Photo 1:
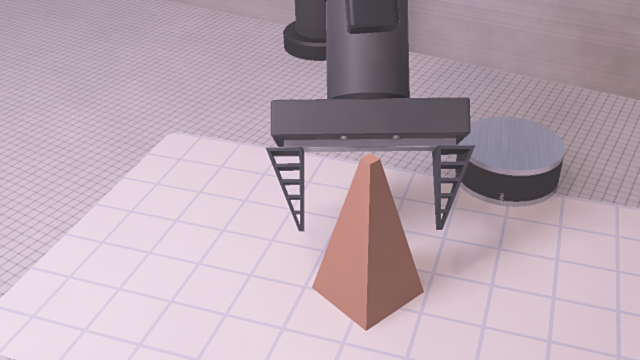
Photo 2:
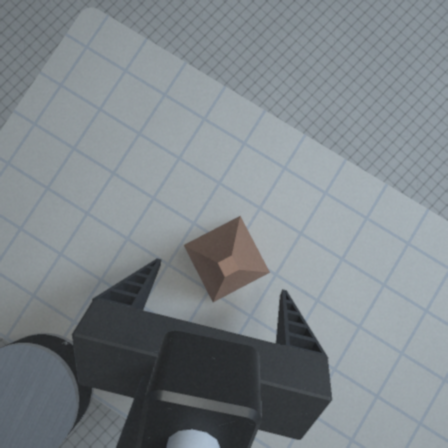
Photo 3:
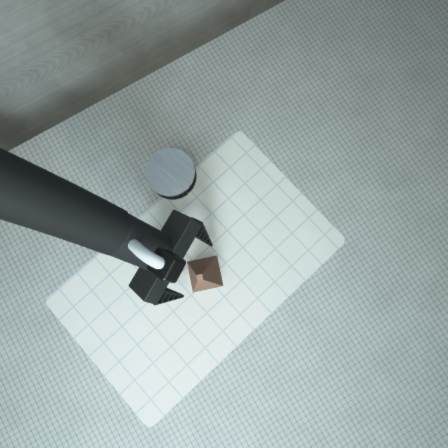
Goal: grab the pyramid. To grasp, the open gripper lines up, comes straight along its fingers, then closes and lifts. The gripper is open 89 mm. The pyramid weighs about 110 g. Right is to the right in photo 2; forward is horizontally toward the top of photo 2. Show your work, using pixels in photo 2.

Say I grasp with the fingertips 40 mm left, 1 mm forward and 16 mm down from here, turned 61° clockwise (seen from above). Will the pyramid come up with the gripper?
Open fingertips: (154, 218) and (182, 331)
Their height above the table: 26 mm
Way in: clear.
Between the pads: nothing. They close 22 mm short of it.
Answer: No
